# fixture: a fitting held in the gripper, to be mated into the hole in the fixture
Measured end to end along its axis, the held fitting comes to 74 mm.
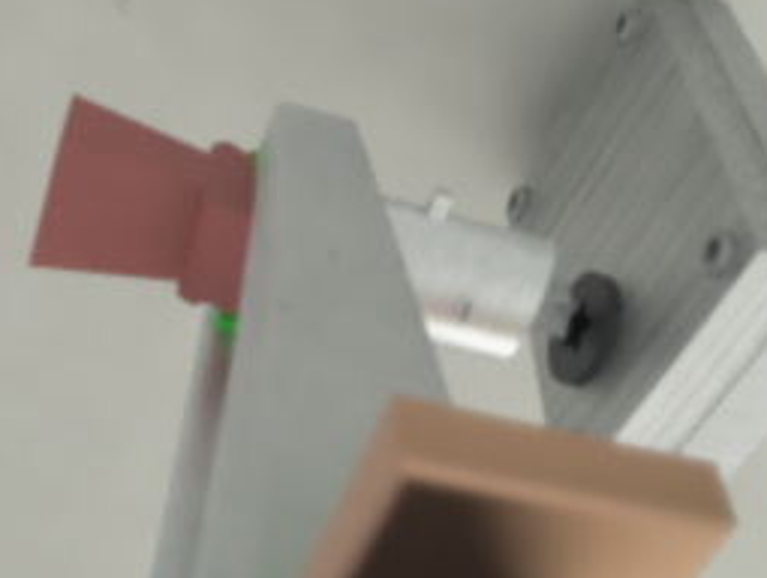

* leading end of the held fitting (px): x=564, y=312
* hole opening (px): x=576, y=327
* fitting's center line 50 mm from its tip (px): x=222, y=225
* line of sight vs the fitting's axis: 67 degrees
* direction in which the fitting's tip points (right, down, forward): [0.95, 0.26, 0.16]
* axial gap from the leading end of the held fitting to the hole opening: 2.7 mm
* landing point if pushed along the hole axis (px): x=580, y=317
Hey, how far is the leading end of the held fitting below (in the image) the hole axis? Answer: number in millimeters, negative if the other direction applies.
-1.4
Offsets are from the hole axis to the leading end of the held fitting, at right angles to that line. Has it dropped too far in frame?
No
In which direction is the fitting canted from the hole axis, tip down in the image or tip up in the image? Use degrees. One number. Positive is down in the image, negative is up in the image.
-3
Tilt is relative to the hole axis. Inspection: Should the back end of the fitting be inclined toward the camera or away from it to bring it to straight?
The back end should be inclined 2° toward the camera.
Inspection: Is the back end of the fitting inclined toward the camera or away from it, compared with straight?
The back end is inclined 2° away from the camera.
